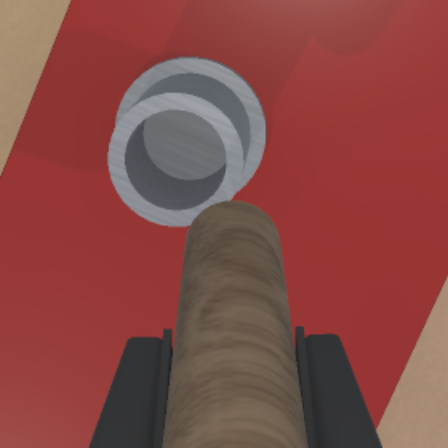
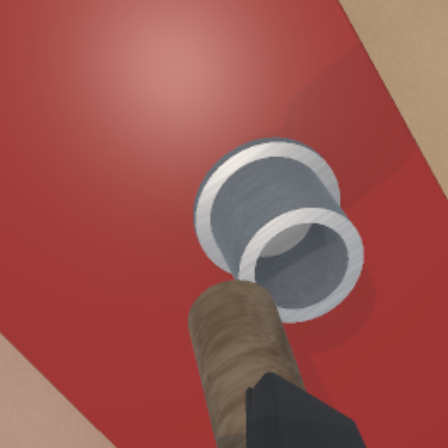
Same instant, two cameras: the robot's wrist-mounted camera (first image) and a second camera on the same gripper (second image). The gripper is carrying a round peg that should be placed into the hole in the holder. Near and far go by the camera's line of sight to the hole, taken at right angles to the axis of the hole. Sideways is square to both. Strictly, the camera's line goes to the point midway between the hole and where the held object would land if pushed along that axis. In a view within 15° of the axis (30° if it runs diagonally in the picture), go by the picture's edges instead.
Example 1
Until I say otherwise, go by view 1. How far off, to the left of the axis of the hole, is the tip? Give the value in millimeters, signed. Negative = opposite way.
-9.6
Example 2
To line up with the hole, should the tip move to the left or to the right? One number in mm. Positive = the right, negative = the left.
-9.6
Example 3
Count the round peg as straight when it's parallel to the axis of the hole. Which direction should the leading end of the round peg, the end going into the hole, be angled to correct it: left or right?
right
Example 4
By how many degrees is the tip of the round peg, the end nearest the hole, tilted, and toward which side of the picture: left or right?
5° to the left
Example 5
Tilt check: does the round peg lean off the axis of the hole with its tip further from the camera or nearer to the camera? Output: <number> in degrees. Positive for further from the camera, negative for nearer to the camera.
-1
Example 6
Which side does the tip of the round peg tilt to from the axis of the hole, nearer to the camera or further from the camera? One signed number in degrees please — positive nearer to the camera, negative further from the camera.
+1
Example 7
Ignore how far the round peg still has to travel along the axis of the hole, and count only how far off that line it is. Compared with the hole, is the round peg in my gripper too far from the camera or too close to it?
It's too far from the camera.
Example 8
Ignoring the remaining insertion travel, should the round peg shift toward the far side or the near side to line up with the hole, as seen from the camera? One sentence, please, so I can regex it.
It should shift toward the near side.
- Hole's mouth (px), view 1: (175, 160)
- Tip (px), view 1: (232, 246)
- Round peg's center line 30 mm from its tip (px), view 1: (234, 379)
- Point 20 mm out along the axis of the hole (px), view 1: (149, 208)
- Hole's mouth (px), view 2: (301, 267)
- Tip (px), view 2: (232, 318)
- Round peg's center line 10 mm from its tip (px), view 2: (247, 368)
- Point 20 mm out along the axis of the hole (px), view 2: (355, 355)
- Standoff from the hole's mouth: 7.2 mm
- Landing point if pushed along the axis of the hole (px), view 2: (218, 287)
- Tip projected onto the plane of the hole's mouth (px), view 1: (237, 226)
